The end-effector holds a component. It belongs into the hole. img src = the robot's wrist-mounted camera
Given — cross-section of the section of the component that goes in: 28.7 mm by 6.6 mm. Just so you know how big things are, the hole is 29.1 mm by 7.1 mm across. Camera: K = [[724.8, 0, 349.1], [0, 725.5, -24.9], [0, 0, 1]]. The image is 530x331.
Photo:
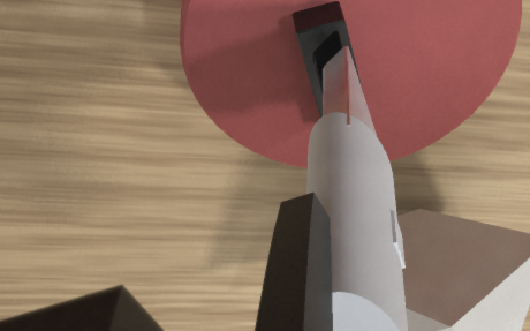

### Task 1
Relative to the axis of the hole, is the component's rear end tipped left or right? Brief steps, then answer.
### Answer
Tip at (349, 96)
50 mm back along its center line: (356, 303)
If it were straight, that would be at (402, 287)
The difference has a component of 49.1 px left
At about 6.3 px/mm, that's 49.1 / 6.3 = 7.8 mm
Its rear end leans asin(7.8 / 50) = 9° that way, so its tip points right
Answer: left
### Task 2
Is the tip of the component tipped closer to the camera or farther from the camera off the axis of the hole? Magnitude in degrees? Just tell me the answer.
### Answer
2° closer
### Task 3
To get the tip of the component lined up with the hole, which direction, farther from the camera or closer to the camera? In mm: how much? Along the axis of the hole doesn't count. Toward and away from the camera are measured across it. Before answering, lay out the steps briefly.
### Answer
Tip at (349, 96), hole at (336, 86)
Gap along the axis ≈ 6.5 mm
Pushed straight in, it lands at (344, 79)
Its miss has a component of 4.1 px closer to the camera
Scale that way ≈ 3.56 px/mm
Offset = 4.1 / 3.56 = 1.2 mm
Answer: 1.2 mm farther
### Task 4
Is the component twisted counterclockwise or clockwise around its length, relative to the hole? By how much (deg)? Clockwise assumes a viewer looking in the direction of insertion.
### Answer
3° counterclockwise
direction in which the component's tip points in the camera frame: [-0.02, -0.52, 0.86]
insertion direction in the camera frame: [-0.17, -0.46, 0.87]
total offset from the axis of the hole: 2.5 mm
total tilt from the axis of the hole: 9°
